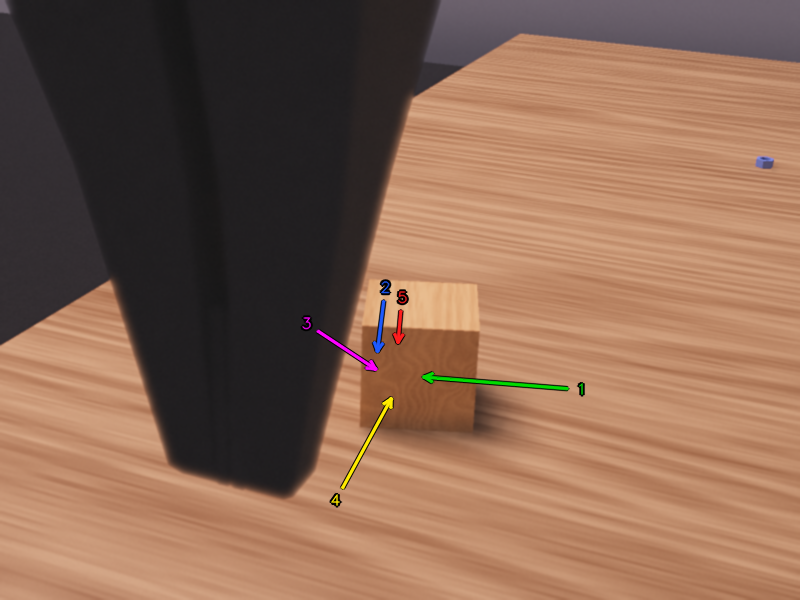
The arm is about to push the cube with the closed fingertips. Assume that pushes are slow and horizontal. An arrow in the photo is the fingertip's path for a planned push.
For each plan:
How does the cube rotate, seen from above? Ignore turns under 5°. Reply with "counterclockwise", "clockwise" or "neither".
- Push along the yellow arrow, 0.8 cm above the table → clockwise
